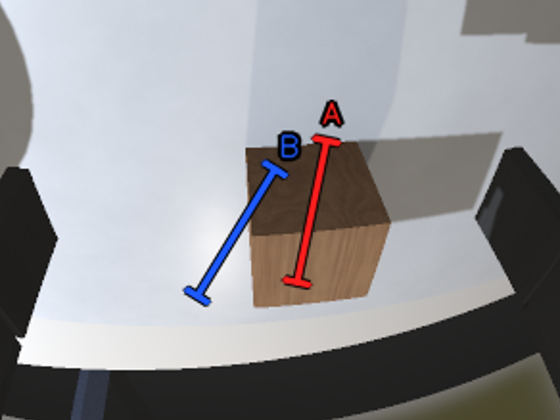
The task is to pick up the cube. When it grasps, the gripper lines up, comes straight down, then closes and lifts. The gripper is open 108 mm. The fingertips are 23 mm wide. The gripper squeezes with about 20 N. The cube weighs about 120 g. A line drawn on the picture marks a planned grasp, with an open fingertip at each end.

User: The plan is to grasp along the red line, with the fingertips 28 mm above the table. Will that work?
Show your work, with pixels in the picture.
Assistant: Open fingertips: (297, 282) and (326, 140)
Way in: clear.
The fingers overlap it by 31 mm from their tips.
Width at the pads: 60 mm
Once gripped, the pads press on it head-on.
Weight: about 120 g
Center of mass: (307, 225), 2 mm horizontally from the middle of where it's gripped
The pads can hold that.
Answer: Yes.
